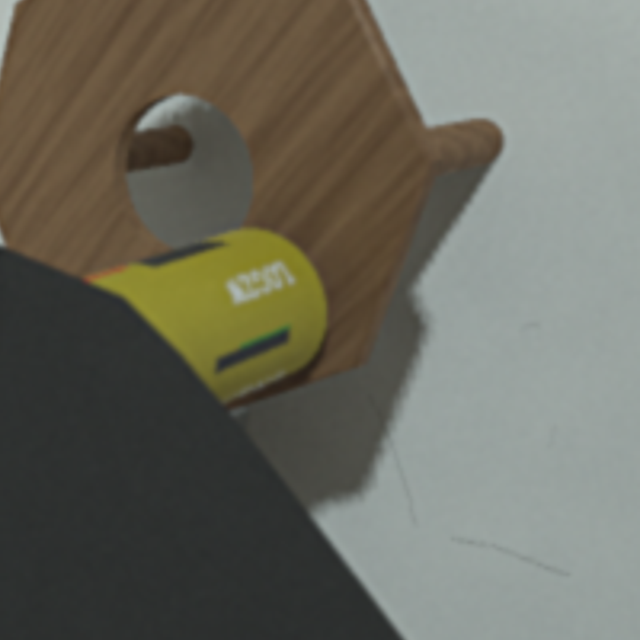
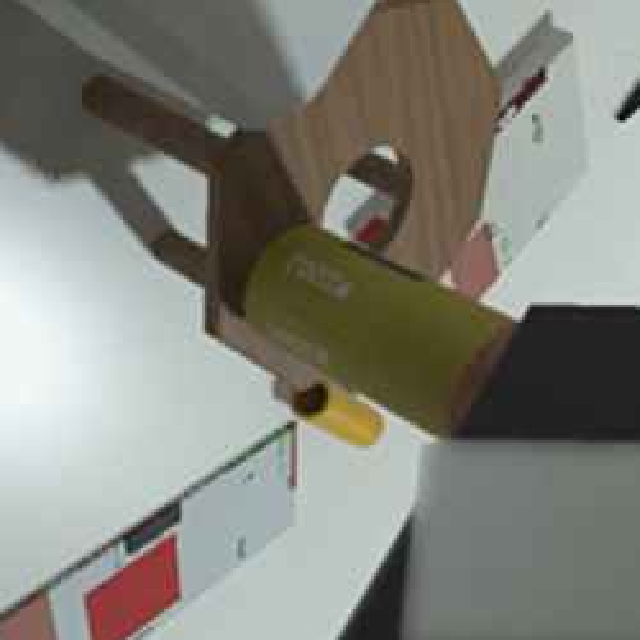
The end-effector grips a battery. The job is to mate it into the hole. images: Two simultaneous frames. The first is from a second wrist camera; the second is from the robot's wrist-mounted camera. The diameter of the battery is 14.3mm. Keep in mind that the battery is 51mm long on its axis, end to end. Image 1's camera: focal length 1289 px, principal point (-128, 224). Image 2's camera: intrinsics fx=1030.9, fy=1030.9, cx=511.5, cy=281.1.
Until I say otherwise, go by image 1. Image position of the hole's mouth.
(180, 176)
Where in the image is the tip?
(260, 301)
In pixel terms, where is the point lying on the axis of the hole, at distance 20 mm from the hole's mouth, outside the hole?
(54, 200)
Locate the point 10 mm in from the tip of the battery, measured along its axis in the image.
(197, 325)
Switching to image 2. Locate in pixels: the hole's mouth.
(369, 209)
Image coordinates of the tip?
(291, 282)
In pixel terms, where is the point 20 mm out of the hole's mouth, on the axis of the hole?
(498, 276)
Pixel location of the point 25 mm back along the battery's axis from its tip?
(462, 371)
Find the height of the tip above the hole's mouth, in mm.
2.0 mm
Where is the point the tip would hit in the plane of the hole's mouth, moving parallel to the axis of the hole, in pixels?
(279, 275)
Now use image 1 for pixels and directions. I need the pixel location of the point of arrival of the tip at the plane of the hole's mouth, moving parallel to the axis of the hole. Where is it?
(271, 298)
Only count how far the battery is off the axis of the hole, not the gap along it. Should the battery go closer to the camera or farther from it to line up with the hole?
Farther
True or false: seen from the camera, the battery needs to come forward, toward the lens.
False
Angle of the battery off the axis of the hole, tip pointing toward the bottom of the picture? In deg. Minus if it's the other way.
-2.0
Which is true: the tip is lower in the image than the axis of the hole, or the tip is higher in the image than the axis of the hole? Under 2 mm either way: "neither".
Lower
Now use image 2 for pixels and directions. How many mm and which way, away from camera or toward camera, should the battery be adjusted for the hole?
9.3 mm away from the camera.
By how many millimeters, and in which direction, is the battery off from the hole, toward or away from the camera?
9.3 mm toward the camera
